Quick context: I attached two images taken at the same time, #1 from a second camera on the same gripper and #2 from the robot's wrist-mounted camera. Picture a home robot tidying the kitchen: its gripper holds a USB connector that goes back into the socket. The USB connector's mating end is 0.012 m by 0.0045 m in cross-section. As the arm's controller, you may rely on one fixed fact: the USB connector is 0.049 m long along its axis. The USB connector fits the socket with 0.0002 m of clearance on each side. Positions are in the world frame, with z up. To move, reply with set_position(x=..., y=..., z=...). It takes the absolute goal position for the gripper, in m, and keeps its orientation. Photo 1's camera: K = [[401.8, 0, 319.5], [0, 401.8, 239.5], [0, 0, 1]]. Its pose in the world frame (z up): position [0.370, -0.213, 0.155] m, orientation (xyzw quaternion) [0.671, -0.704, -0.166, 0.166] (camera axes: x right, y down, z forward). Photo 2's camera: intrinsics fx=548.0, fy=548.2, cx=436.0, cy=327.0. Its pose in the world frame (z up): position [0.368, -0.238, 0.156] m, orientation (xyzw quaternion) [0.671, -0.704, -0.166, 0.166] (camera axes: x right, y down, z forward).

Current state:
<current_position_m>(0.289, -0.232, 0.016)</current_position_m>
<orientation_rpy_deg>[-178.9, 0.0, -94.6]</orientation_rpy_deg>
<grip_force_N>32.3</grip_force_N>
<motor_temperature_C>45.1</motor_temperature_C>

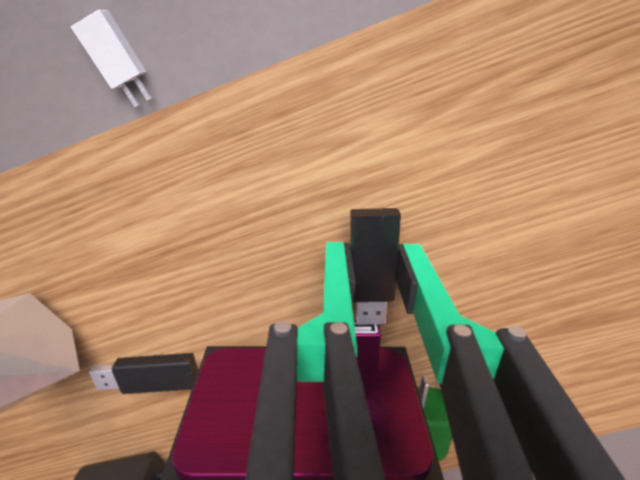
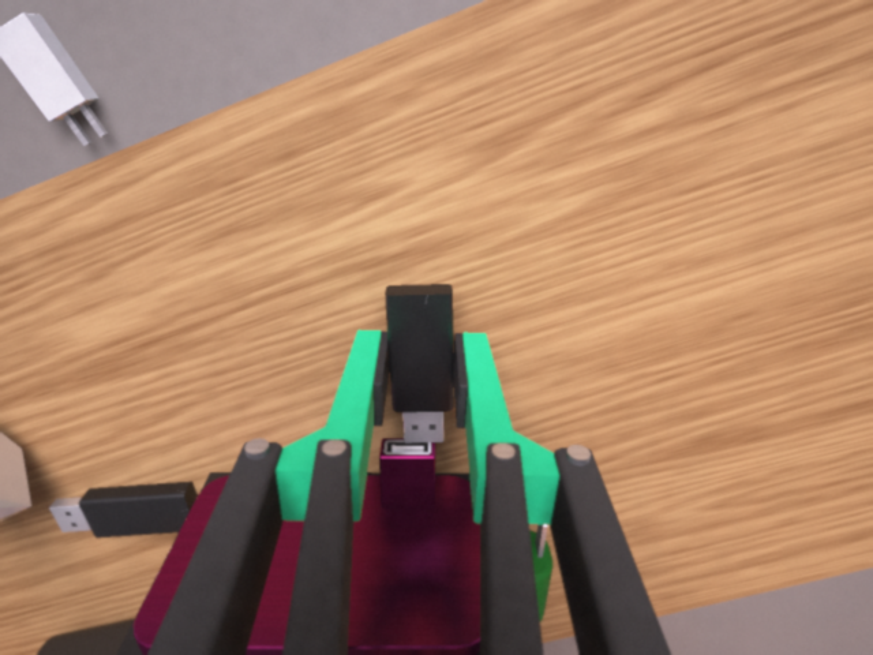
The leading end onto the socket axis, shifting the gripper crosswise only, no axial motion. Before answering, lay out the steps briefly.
Now at (0.289, -0.232, 0.016)
Move by (0.000, 0.005, 0.004)
x: 0.289 + 0.000 = 0.289
y: -0.232 + 0.005 = -0.227
z: 0.016 + 0.004 = 0.020
Final answer: set_position(x=0.289, y=-0.227, z=0.020)
